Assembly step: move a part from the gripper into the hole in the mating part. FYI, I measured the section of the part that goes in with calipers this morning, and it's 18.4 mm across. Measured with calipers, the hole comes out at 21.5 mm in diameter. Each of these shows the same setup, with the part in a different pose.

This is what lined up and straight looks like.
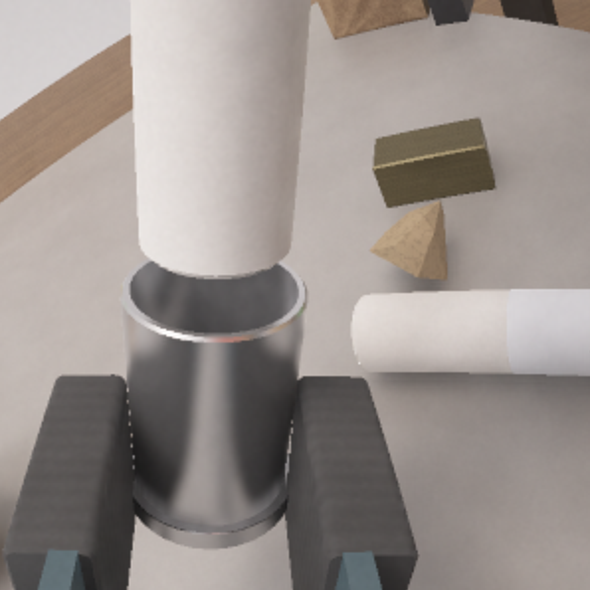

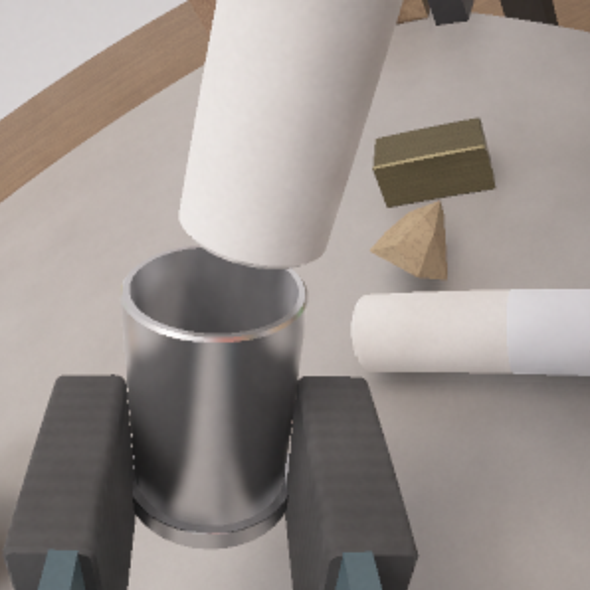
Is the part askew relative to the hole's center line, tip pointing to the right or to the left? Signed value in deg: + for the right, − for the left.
-9

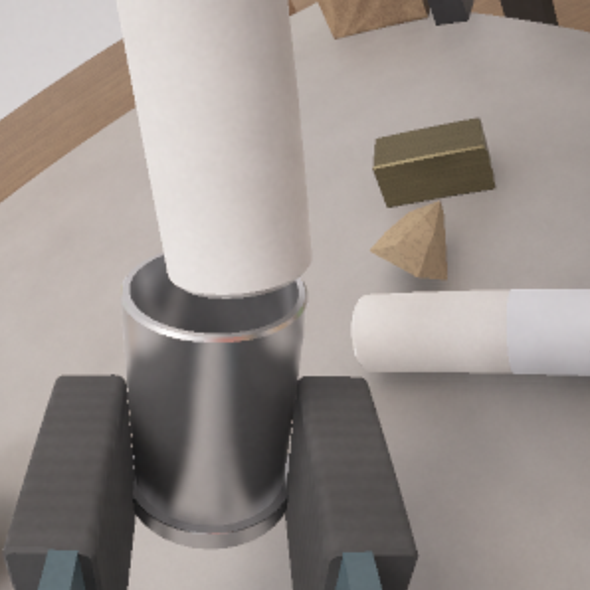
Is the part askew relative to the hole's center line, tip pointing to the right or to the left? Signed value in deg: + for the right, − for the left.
9

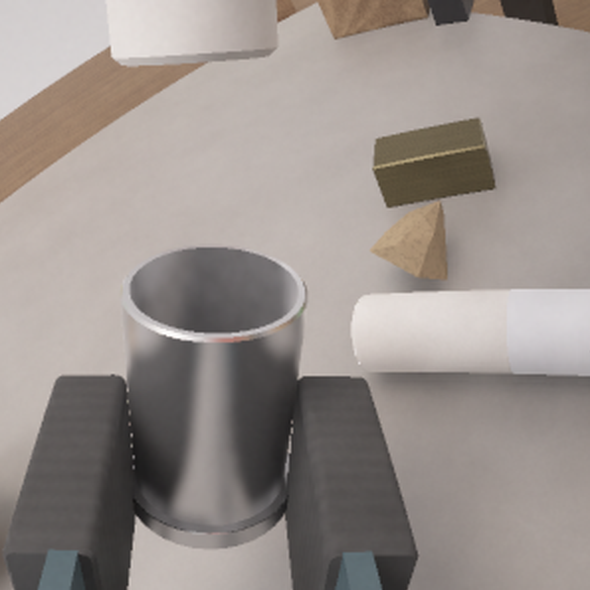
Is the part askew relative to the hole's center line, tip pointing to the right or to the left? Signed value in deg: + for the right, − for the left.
4

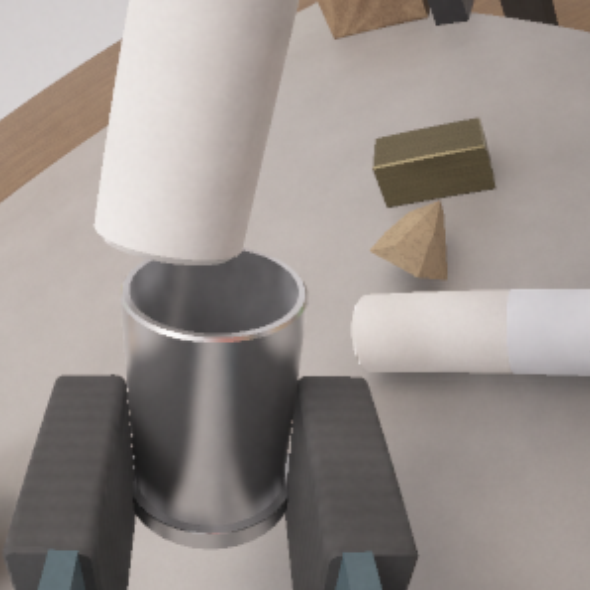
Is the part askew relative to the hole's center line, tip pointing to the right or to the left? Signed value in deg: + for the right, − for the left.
-10

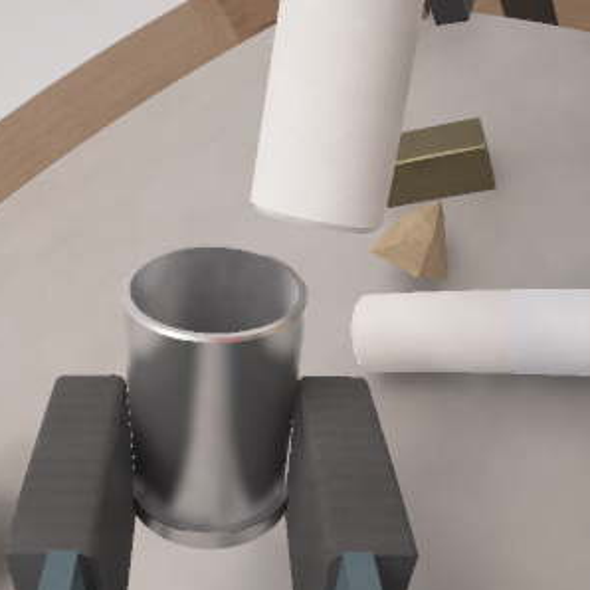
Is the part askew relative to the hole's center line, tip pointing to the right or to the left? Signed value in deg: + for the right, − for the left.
-5

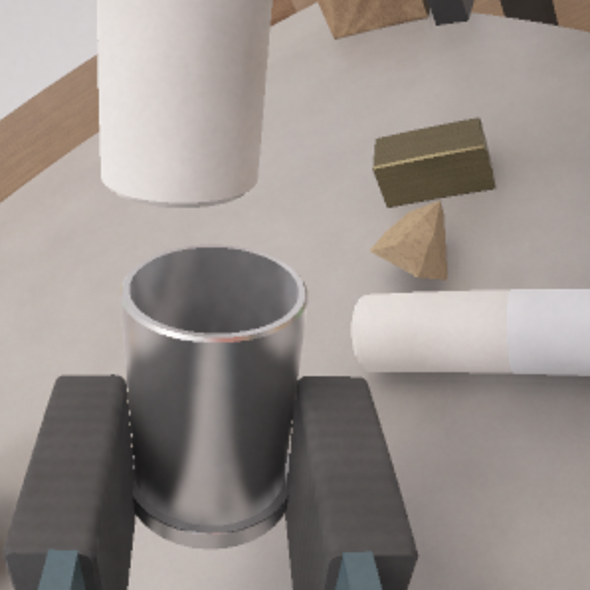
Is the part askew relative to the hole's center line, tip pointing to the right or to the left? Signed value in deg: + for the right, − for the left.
-2

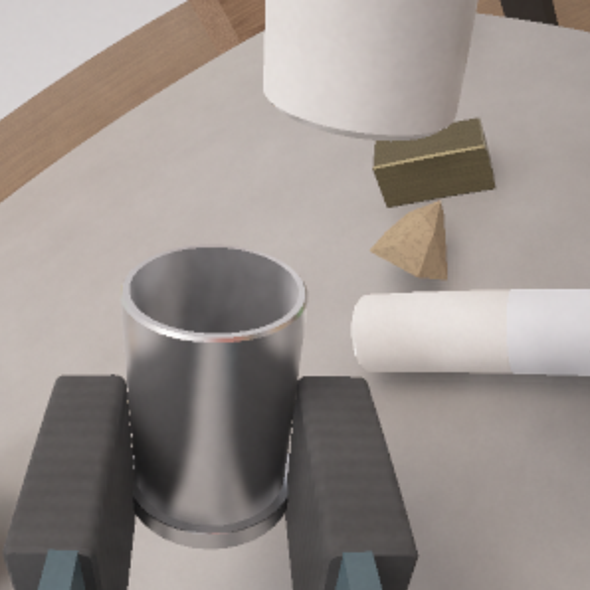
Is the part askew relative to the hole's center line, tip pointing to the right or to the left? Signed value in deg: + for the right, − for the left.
1
